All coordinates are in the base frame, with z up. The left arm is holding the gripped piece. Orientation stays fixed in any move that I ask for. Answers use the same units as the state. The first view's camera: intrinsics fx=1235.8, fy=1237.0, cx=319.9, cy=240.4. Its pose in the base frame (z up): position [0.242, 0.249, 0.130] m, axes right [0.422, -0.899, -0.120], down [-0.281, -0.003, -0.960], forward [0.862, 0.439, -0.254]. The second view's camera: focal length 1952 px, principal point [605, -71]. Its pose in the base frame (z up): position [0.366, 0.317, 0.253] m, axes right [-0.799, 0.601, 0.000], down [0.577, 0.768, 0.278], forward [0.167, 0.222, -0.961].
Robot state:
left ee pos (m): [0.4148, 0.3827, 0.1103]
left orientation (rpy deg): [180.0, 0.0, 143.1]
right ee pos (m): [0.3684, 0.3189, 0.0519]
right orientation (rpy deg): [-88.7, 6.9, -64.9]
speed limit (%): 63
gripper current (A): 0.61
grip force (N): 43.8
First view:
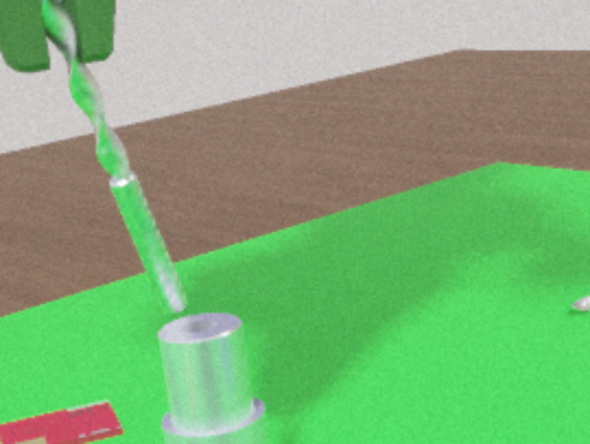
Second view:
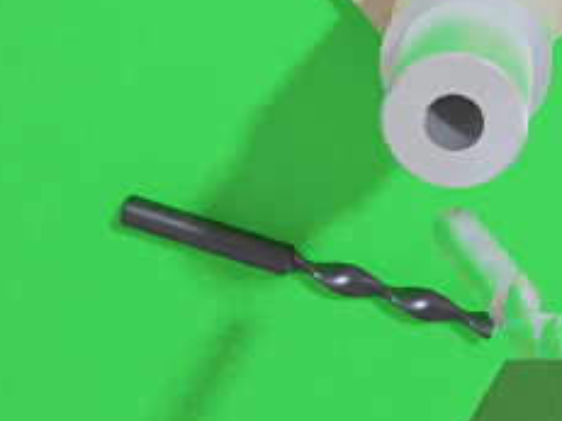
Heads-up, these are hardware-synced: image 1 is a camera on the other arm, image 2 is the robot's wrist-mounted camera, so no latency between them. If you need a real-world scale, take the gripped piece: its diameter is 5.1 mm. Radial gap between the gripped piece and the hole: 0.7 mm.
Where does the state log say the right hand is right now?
[0.3684, 0.3189, 0.0519]

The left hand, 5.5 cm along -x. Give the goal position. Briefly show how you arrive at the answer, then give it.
Now at [0.4148, 0.3827, 0.1103]
Move by [-0.0550, 0.0000, 0.0000]
x: 0.4148 - 0.0550 = 0.3598
y: 0.3827 + 0.0000 = 0.3827
z: 0.1103 + 0.0000 = 0.1103
Answer: [0.3598, 0.3827, 0.1103]
